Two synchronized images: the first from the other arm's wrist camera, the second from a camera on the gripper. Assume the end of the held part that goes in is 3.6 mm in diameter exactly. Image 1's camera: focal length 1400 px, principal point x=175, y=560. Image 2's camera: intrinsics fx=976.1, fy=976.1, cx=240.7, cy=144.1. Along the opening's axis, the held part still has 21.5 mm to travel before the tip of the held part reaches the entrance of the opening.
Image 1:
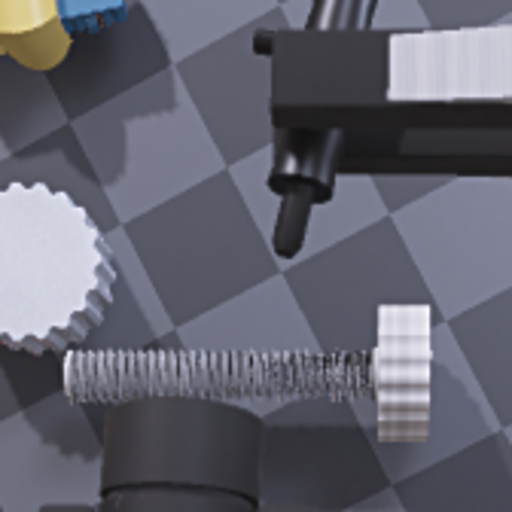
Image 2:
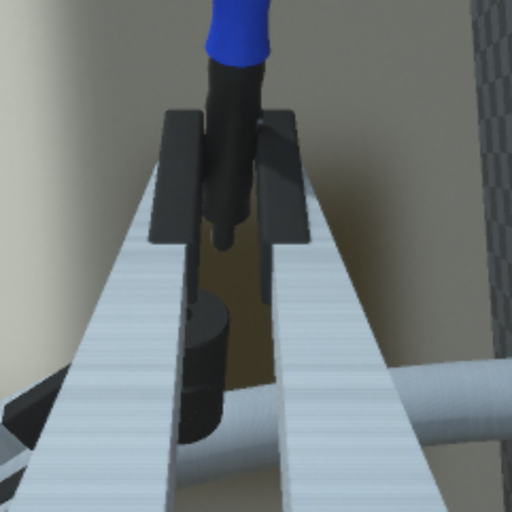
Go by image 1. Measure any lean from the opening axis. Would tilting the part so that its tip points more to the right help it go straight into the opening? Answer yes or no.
yes
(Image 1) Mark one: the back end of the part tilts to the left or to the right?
right
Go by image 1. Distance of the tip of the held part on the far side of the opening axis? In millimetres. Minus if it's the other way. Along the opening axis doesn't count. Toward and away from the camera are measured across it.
5
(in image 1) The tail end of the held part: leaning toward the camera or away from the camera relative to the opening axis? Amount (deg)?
Toward, 1°
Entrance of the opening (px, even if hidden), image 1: x=185, y=418
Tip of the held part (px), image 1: x=284, y=254
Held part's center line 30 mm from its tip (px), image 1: x=340, y=17
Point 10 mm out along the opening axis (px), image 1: x=190, y=329
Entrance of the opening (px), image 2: x=181, y=314
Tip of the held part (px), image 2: x=222, y=246
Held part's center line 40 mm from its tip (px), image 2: x=239, y=28
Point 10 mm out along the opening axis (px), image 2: x=183, y=267
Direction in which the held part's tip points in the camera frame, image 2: [-0.07, 0.78, 0.62]
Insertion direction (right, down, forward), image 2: [-0.07, 0.87, 0.48]
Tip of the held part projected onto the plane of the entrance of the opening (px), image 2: x=215, y=352
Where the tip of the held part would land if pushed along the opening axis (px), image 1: x=274, y=436
